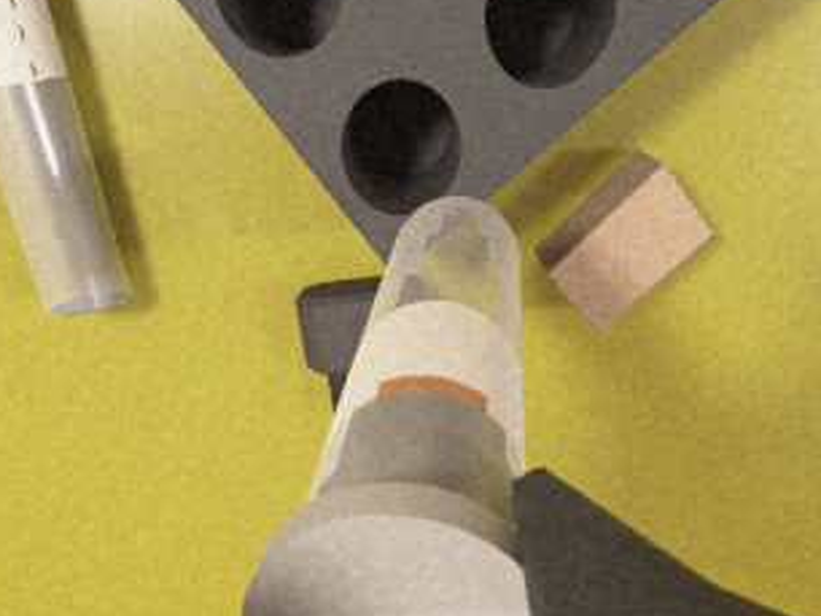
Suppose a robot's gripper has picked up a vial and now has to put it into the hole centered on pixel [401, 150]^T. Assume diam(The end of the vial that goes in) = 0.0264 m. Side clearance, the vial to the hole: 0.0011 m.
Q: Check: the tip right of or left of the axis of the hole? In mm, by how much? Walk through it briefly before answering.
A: Tip at (455, 262), hole at (401, 150)
Gap along the axis ≈ 37.7 mm
Pushed straight in, it lands at (446, 224)
Its miss has a component of 46.7 px right
Scale that way ≈ 4.16 px/mm
Offset = 46.7 / 4.16 = 11.2 mm
Answer: 11.2 mm right
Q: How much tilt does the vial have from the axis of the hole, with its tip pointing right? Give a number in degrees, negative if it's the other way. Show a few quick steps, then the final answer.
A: Tip at (455, 262)
50 mm back along its center line: (440, 362)
If it were straight, that would be at (473, 340)
The difference has a component of 32.6 px left
At about 6.17 px/mm, that's 32.6 / 6.17 = 5.3 mm
Its tail end leans asin(5.3 / 50) = 6° that way, so its tip points right
Answer: 6
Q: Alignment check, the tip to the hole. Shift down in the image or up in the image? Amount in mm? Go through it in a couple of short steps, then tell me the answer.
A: Tip at (455, 262), hole at (401, 150)
Gap along the axis ≈ 37.7 mm
Pushed straight in, it lands at (446, 224)
Its miss has a component of 74.7 px down in the image
Scale that way ≈ 4.59 px/mm
Offset = 74.7 / 4.59 = 16.3 mm
Answer: 16.3 mm up
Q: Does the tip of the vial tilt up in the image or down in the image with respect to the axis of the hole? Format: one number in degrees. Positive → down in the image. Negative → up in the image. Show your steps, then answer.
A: Tip at (455, 262)
50 mm back along its center line: (440, 362)
If it were straight, that would be at (473, 340)
The difference has a component of 22.7 px down in the image
At about 6.11 px/mm, that's 22.7 / 6.11 = 3.7 mm
Its tail end leans asin(3.7 / 50) = 4° that way, so its tip points up in the image
Answer: -4
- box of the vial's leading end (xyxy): [399, 201, 512, 318]
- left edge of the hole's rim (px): (340, 150)
